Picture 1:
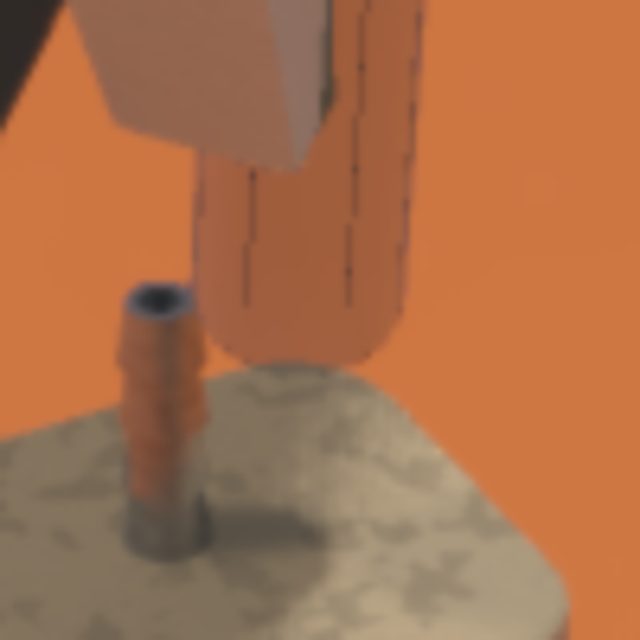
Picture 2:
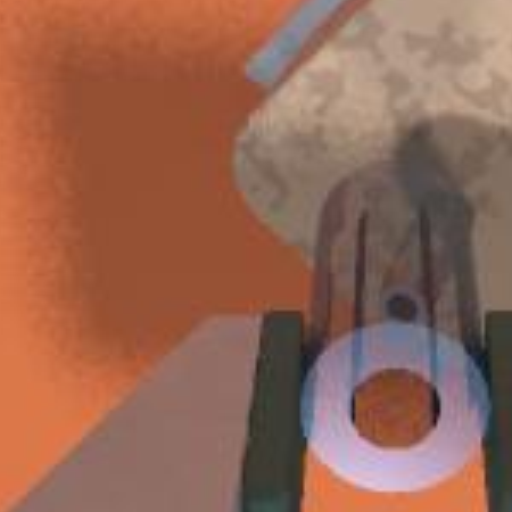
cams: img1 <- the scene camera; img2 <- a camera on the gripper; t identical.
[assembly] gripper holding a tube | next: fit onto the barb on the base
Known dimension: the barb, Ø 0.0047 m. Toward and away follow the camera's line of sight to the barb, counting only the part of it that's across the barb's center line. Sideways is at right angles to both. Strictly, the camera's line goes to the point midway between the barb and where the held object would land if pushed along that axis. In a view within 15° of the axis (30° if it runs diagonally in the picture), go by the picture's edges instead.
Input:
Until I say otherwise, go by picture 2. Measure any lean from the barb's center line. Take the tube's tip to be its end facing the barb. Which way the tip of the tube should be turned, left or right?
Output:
It should be turned to the right.
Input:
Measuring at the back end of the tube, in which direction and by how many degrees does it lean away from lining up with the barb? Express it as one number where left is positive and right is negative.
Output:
-10°
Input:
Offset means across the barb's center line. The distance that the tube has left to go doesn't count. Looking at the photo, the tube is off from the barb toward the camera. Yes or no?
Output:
Yes
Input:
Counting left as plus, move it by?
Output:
-3.0 mm
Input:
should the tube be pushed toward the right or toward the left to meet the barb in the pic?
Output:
toward the right
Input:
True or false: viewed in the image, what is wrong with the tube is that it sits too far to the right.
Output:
False
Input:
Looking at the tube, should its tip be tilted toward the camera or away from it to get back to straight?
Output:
toward
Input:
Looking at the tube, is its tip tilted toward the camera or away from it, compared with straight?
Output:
away
